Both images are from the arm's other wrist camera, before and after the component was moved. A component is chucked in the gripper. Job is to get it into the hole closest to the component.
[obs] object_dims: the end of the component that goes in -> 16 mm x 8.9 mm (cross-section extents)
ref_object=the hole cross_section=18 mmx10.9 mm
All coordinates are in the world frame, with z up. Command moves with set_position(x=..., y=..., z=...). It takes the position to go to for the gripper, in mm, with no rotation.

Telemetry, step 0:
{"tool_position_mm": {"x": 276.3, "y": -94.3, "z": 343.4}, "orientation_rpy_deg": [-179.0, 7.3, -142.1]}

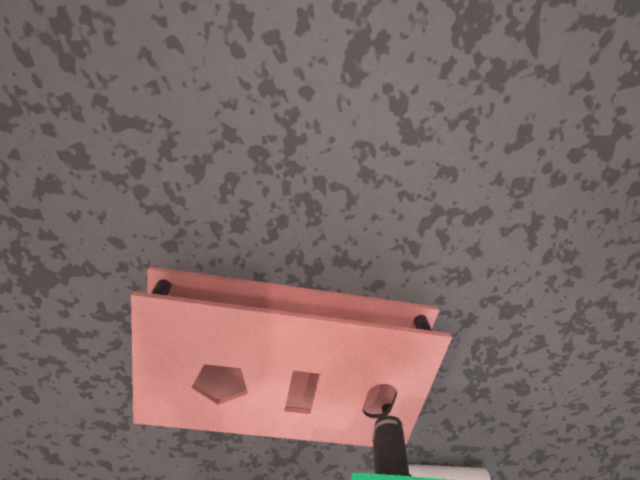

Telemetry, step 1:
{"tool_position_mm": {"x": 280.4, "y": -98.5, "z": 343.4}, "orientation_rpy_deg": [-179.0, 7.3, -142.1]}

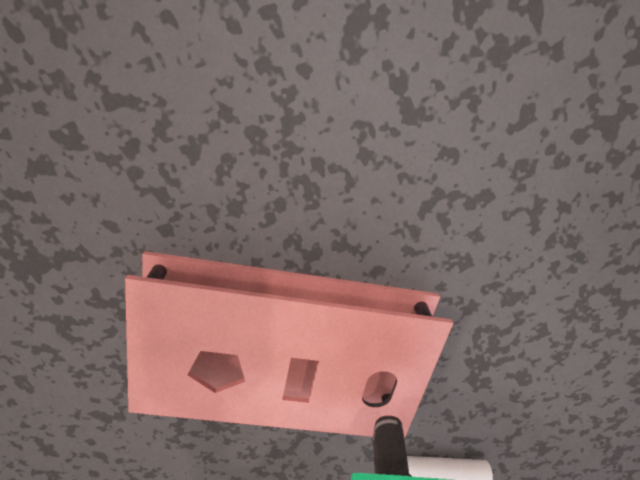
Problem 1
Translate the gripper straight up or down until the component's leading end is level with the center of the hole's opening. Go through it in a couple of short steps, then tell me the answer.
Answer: Now at {"x": 280.4, "y": -98.5, "z": 343.4}
Move by {"x": 0.0, "y": 0.0, "z": -14.3}
x: 280.4 + 0.0 = 280.4
y: -98.5 + 0.0 = -98.5
z: 343.4 - 14.3 = 329.1
Answer: set_position(x=280.4, y=-98.5, z=329.1)
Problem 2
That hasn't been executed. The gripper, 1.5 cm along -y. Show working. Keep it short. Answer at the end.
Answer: Now at {"x": 280.4, "y": -98.5, "z": 343.4}
Move by {"x": 0.0, "y": -15.0, "z": 0.0}
x: 280.4 + 0.0 = 280.4
y: -98.5 - 15.0 = -113.5
z: 343.4 + 0.0 = 343.4
Answer: set_position(x=280.4, y=-113.5, z=343.4)
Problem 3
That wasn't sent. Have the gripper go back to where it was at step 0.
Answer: set_position(x=276.3, y=-94.3, z=343.4)
